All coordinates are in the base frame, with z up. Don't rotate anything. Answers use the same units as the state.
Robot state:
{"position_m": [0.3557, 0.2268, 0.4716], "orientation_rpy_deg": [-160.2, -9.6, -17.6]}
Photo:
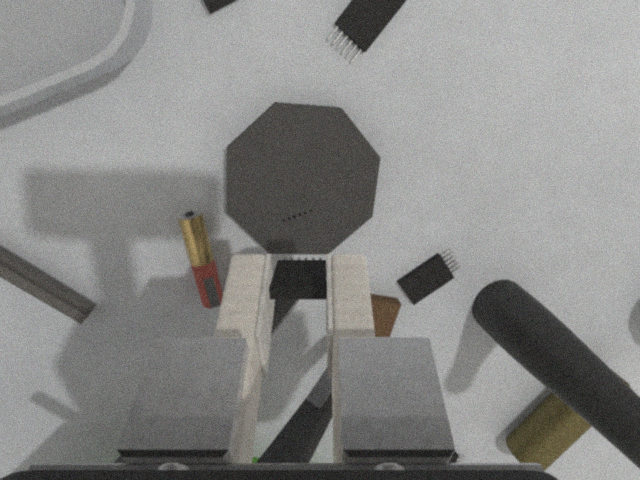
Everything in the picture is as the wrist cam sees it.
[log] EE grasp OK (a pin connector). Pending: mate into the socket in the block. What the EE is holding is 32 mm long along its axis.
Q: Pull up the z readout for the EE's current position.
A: 0.4716
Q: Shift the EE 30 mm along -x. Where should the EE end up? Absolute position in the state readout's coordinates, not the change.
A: [0.3257, 0.2268, 0.4716]
